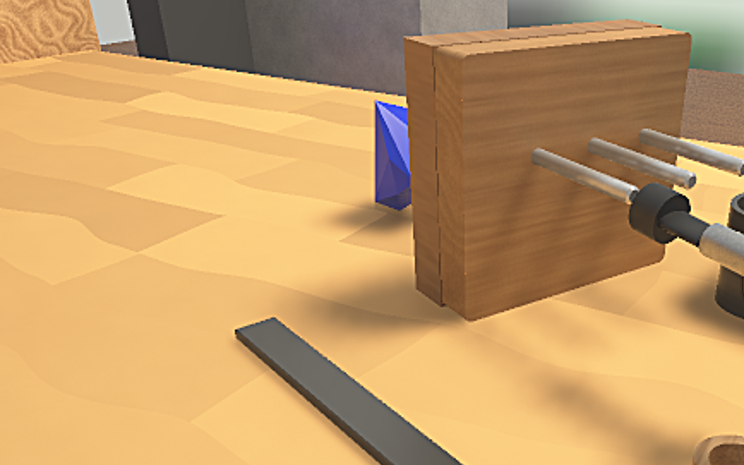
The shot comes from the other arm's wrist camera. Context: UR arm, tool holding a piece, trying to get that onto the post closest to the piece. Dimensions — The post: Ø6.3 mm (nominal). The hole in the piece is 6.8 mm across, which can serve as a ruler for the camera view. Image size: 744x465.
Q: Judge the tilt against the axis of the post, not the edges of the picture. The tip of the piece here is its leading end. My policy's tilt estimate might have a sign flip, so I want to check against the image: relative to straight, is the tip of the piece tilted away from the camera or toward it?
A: The tip is tilted toward the camera.
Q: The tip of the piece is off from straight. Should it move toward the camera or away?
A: away
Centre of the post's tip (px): [634, 196]
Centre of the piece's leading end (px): [646, 206]
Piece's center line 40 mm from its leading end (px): [741, 254]
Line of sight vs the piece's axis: 52.2 degrees
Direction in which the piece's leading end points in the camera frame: [-0.61, -0.47, 0.64]
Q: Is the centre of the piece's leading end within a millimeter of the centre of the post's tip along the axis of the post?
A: No
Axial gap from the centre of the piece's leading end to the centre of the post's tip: 6.9 mm
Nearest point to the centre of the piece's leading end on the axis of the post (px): [648, 202]
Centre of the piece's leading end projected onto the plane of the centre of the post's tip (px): [632, 200]
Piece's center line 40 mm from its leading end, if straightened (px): [741, 246]
